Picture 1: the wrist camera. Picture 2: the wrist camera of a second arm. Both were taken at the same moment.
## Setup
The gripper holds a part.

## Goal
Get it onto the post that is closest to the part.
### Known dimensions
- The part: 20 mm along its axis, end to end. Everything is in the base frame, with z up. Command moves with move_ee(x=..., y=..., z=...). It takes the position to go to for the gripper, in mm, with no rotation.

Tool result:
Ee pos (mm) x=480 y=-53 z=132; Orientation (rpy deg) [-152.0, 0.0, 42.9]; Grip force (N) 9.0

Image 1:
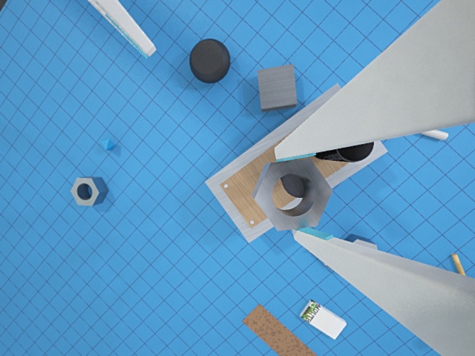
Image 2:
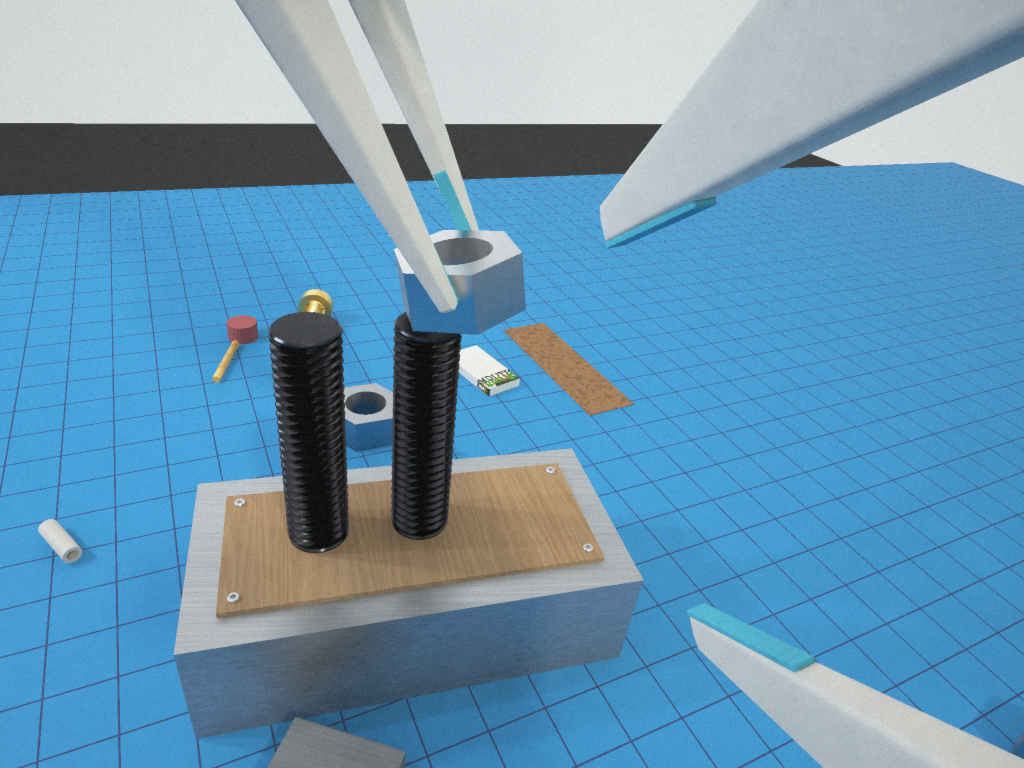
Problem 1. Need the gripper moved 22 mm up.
move_ee(x=480, y=-53, z=154)
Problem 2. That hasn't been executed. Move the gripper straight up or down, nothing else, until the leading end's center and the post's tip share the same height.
move_ee(x=480, y=-53, z=126)
